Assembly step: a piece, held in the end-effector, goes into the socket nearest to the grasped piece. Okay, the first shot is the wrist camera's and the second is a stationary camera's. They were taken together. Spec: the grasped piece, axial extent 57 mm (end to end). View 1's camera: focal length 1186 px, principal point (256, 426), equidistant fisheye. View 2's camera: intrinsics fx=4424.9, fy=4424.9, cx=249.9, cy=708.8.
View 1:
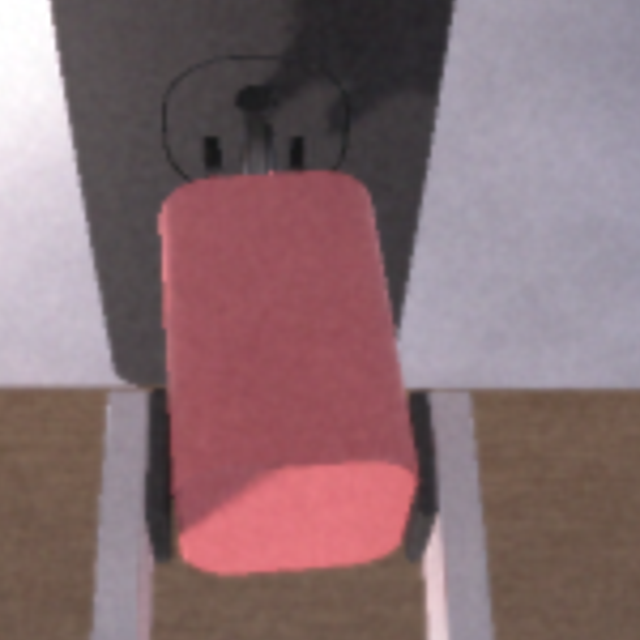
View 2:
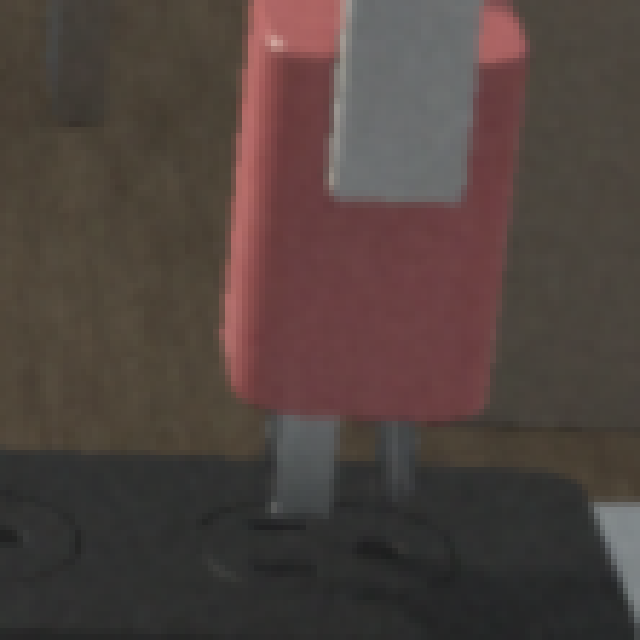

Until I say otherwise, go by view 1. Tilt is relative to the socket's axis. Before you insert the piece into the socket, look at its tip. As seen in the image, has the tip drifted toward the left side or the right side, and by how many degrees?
The left side, 5 degrees

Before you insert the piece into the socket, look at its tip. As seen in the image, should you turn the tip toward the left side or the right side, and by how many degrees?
The right side, 5 degrees

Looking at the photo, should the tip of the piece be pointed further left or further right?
It should be pointed further right.
